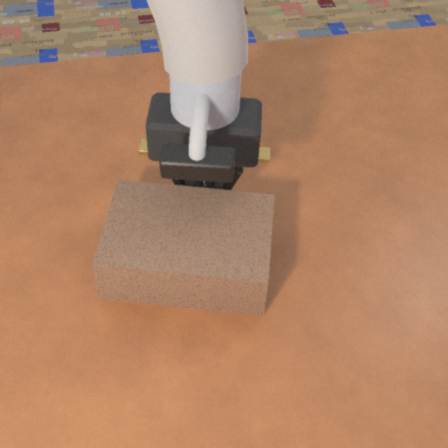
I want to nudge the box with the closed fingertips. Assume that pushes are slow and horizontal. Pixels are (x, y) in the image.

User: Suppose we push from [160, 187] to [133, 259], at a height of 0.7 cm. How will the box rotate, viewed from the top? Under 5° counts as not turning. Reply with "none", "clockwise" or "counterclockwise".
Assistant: counterclockwise
